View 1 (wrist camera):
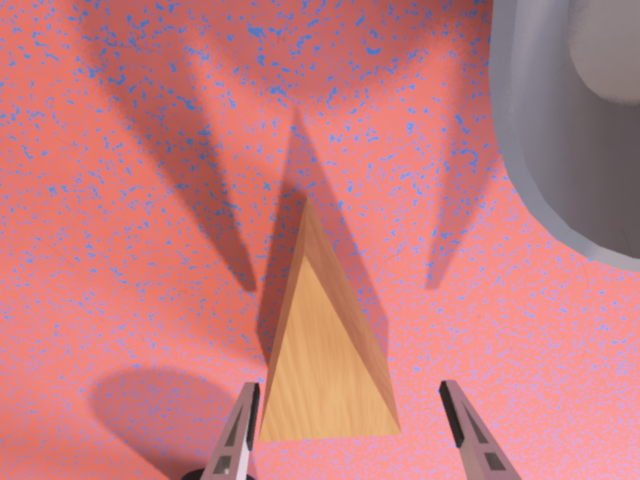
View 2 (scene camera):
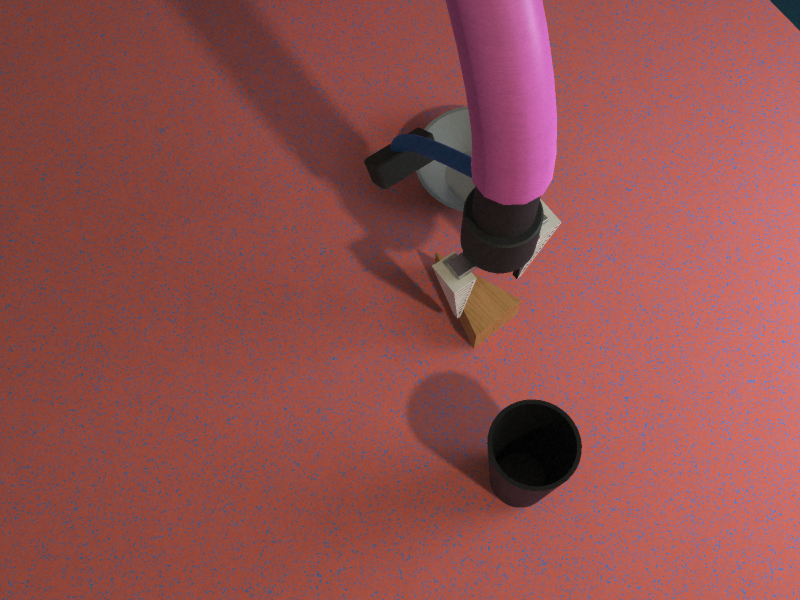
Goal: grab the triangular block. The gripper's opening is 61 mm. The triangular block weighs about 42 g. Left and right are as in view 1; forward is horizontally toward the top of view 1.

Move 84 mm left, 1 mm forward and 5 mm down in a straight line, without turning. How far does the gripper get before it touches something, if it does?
About 19 mm
